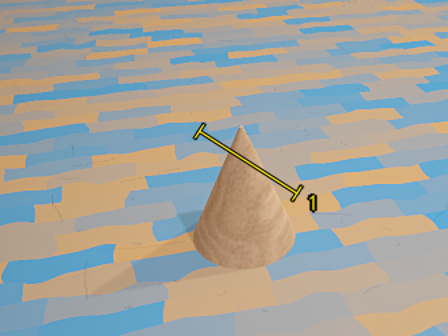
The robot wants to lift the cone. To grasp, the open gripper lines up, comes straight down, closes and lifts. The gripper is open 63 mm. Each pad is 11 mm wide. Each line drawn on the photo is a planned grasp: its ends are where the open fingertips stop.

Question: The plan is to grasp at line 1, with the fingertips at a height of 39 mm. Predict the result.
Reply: It's held firmly, and lifts cleanly.
